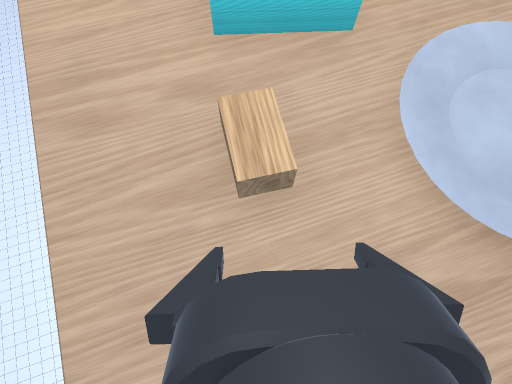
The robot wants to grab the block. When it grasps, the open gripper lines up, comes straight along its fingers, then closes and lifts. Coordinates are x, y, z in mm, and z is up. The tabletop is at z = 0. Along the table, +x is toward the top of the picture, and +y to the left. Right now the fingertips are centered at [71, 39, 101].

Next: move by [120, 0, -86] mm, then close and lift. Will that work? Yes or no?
No

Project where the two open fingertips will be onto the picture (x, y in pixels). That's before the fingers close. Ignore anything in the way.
[236, 130] and [308, 128]

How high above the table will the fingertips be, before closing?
15 mm

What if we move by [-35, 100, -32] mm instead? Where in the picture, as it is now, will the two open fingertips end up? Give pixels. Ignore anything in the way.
[26, 335] and [146, 331]

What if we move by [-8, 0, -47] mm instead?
[229, 284] and [333, 281]
